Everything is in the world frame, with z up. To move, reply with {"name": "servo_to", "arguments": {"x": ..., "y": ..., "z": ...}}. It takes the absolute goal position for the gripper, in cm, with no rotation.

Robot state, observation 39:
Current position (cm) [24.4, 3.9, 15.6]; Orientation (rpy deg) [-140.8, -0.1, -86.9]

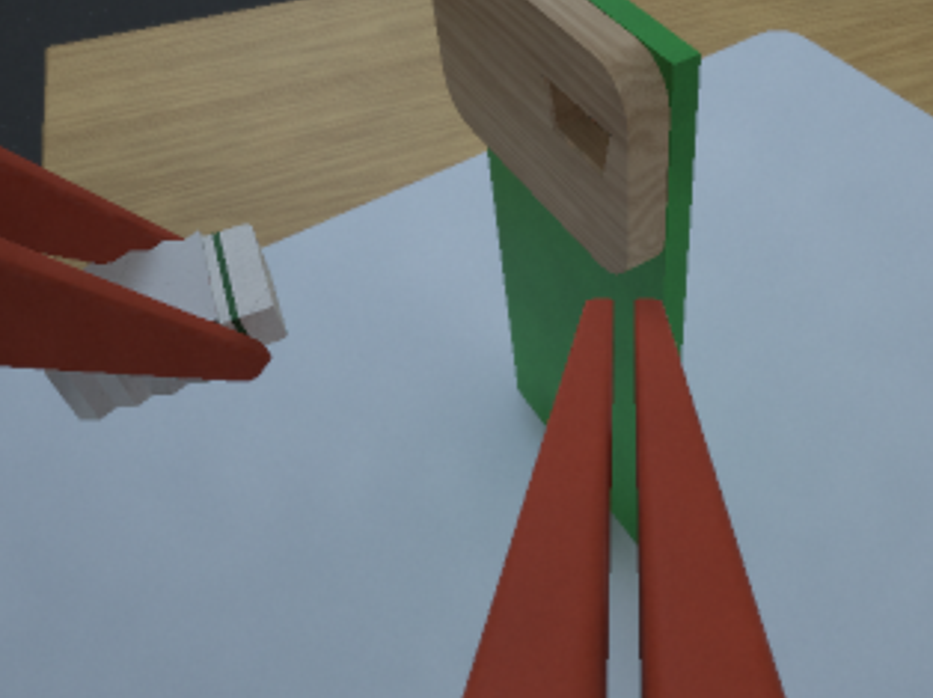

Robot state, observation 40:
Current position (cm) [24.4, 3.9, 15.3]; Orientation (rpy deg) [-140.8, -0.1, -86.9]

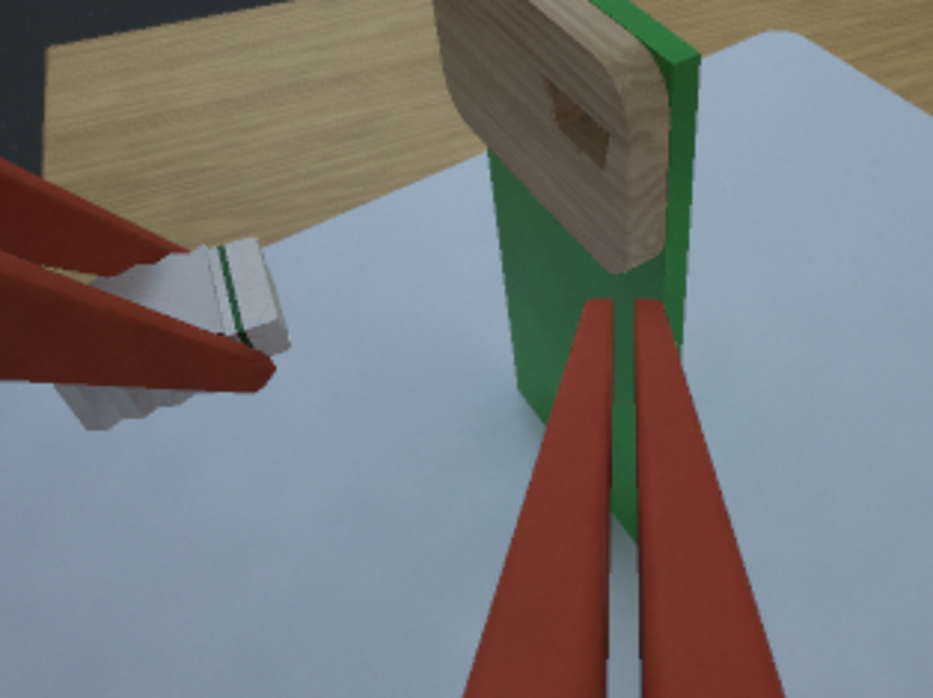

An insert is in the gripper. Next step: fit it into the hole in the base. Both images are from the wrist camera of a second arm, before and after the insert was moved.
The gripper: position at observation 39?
[24.4, 3.9, 15.6]
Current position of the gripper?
[24.4, 3.9, 15.3]
